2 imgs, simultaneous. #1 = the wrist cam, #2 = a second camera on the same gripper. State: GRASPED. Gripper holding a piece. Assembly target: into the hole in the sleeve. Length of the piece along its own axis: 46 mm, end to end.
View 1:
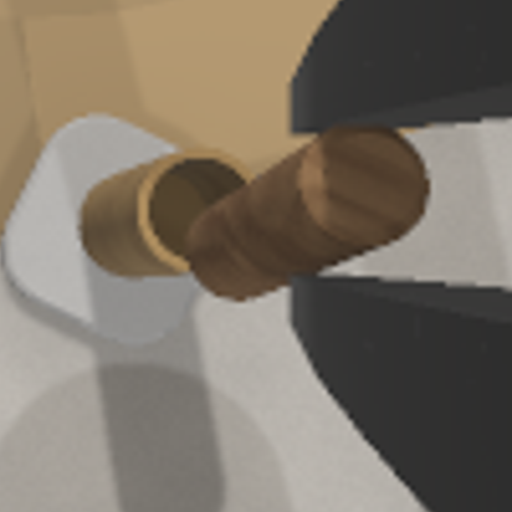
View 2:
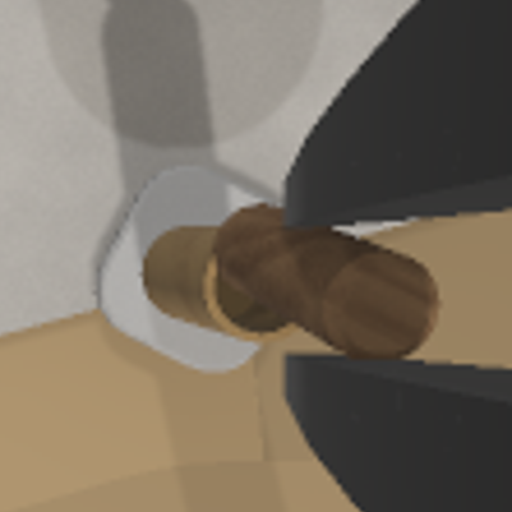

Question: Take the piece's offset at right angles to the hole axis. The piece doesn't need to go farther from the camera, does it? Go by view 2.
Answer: Yes, it does.
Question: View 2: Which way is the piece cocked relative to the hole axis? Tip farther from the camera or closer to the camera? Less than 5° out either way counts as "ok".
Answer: ok
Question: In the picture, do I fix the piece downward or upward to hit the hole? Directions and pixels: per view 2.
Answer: Fix it downward in the picture.
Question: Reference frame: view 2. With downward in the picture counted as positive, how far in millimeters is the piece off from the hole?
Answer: -5.6 mm
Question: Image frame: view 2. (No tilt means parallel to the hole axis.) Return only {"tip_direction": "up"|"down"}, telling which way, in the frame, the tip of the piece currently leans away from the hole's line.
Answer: {"tip_direction": "up"}
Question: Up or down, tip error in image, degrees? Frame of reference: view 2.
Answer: Up 7°
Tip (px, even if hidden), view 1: (232, 253)
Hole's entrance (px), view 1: (201, 209)
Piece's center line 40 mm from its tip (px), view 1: (349, 191)
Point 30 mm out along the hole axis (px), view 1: (277, 193)
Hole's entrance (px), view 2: (262, 286)
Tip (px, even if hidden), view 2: (254, 246)
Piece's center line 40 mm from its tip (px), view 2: (366, 301)
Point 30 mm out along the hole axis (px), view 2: (342, 300)
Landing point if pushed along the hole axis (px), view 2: (245, 245)
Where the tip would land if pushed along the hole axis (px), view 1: (222, 254)
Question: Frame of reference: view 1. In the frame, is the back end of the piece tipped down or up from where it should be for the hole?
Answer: up
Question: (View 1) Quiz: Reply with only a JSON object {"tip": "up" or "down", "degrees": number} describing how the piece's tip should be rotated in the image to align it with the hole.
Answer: {"tip": "up", "degrees": 7}
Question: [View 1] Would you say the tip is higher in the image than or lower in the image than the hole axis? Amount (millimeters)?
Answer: Lower, 6.3 mm
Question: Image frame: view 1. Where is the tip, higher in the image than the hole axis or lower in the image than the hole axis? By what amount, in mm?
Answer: Lower, 6.3 mm
